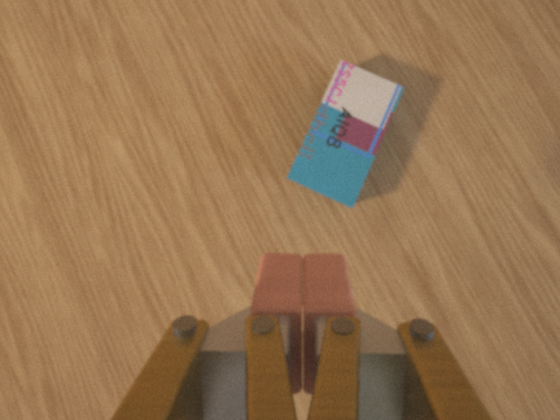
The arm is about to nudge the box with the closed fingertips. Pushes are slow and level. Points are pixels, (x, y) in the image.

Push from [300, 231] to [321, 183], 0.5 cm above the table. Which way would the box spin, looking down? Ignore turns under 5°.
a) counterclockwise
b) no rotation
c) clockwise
b

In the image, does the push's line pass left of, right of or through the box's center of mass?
Through it

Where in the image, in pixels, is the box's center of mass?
[343, 134]

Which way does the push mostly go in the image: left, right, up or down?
up
